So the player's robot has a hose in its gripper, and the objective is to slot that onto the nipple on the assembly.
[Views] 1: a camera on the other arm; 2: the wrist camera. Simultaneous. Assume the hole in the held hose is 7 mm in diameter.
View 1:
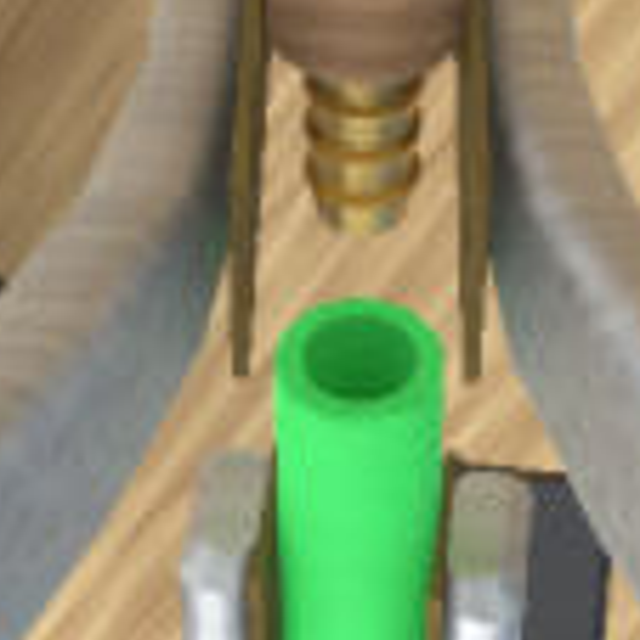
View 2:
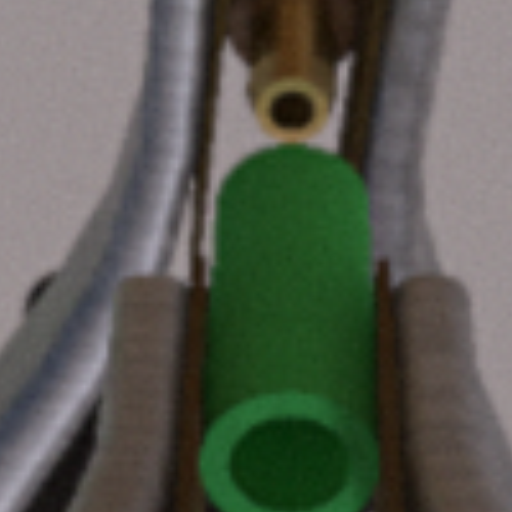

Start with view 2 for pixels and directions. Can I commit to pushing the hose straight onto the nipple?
Yes. It's lined up and straight, so guide it straight on.
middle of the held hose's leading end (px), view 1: (360, 357)
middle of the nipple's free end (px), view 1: (361, 204)
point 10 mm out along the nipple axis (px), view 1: (360, 323)
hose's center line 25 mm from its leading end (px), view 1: (357, 606)
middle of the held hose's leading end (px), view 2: (291, 208)
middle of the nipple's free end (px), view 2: (292, 111)
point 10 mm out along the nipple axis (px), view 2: (291, 184)
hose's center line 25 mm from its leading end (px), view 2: (290, 432)
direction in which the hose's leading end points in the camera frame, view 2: [0.05, -0.59, 0.81]
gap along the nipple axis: 13.1 mm
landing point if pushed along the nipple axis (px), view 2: (292, 111)
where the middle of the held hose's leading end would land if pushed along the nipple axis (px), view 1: (361, 204)
